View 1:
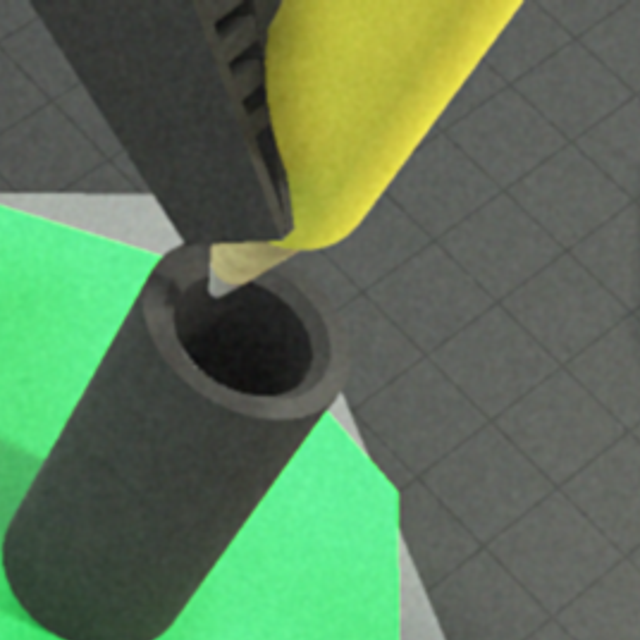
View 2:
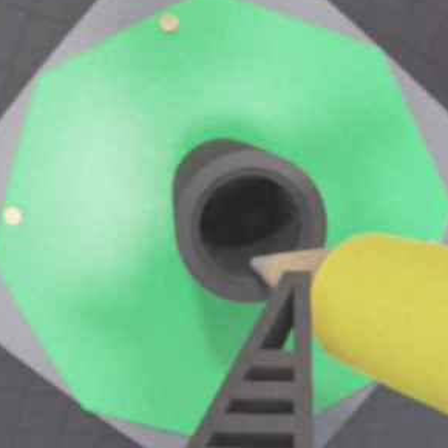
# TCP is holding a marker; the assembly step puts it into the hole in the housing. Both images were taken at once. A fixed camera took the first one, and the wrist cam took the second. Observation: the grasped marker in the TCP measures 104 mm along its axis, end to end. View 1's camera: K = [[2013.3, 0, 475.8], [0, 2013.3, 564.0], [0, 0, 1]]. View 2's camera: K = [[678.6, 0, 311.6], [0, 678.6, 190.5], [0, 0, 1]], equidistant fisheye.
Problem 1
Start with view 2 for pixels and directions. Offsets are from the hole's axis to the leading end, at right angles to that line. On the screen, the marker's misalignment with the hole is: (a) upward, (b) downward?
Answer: (b) downward
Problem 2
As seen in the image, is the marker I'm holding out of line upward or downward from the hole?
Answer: downward
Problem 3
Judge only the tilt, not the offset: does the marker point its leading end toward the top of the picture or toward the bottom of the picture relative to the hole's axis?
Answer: down
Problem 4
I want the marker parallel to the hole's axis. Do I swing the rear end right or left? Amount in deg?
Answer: left, 19°
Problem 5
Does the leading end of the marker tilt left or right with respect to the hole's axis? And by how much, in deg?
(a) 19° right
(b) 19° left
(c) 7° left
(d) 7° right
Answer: b
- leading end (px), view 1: (216, 290)
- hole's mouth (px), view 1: (249, 327)
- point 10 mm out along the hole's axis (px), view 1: (280, 278)
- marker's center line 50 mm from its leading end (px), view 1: (332, 104)
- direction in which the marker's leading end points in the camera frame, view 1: [-0.35, 0.26, 0.90]
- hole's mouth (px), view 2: (252, 228)
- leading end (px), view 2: (255, 262)
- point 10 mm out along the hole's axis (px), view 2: (259, 238)
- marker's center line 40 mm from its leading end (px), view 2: (393, 308)
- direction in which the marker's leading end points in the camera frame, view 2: [-0.51, -0.06, 0.86]
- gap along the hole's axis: 2.1 mm
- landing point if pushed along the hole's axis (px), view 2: (254, 260)
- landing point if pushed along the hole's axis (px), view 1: (210, 300)
